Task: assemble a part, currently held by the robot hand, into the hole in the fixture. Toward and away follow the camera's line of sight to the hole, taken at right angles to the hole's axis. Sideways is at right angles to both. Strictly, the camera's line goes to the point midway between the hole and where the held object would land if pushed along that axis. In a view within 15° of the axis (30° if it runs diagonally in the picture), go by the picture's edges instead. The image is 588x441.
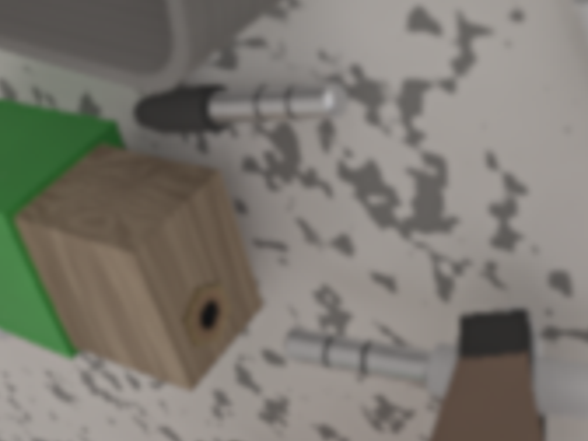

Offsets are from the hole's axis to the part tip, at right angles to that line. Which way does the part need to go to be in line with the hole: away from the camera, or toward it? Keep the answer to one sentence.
It needs to go away from the camera.
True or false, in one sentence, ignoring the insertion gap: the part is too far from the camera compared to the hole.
False, it is not too far from the camera.
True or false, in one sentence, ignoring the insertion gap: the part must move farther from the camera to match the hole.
True, it must move farther from the camera.
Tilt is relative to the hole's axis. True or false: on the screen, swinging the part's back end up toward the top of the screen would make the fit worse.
True
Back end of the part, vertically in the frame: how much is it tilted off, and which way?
4.0°, up
